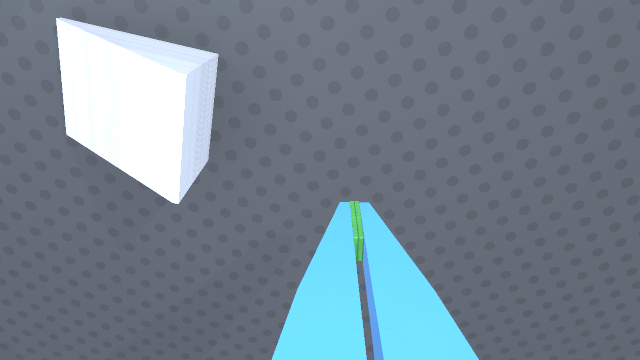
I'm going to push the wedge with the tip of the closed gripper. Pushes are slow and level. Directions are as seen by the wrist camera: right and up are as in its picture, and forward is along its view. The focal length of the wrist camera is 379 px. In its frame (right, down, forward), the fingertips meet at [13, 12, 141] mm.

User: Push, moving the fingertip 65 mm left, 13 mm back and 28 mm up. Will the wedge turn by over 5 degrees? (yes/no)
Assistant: no

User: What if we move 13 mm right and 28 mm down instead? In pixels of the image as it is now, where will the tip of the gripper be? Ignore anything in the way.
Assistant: [387, 287]

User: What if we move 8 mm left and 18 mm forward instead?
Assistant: [331, 207]

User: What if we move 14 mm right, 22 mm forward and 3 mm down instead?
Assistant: [381, 213]

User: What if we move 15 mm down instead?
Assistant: [353, 251]
